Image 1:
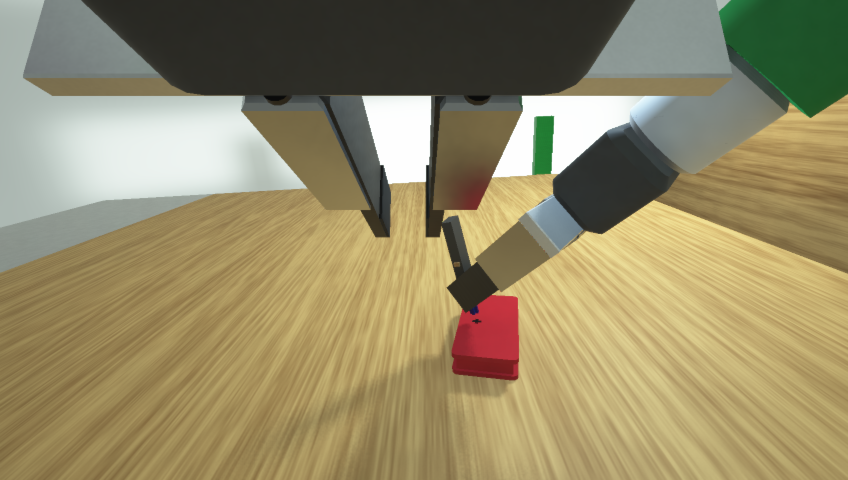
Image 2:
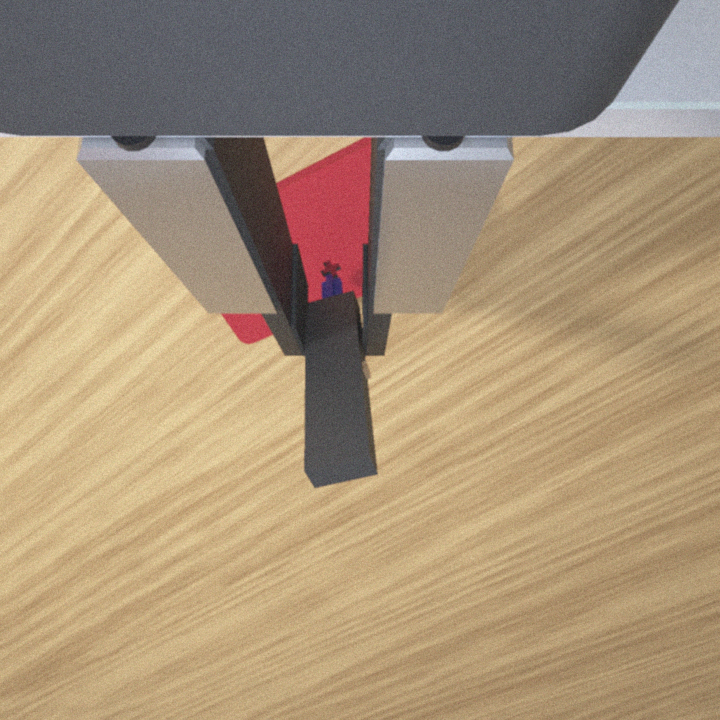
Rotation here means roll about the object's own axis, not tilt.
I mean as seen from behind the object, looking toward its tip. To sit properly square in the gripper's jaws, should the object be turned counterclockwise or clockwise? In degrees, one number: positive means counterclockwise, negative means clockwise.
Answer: -16
